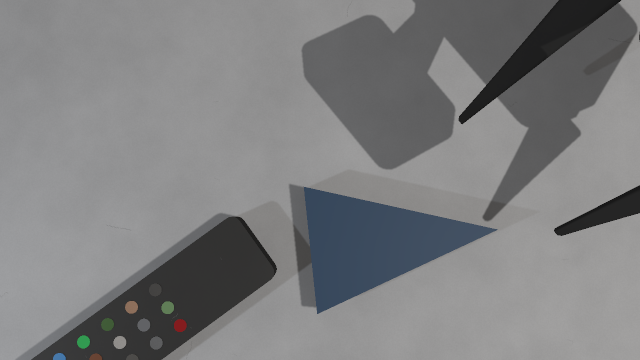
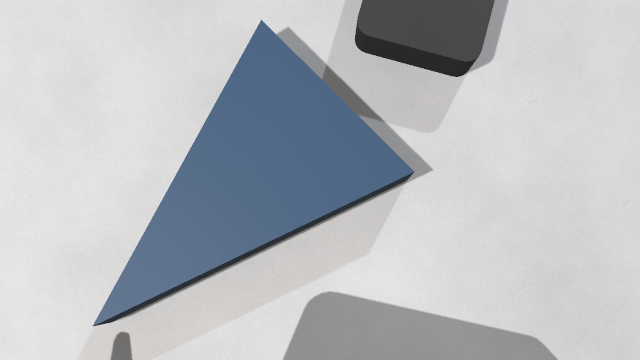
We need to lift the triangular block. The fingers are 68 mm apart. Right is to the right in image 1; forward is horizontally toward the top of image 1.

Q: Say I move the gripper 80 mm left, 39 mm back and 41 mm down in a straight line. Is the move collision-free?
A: No.
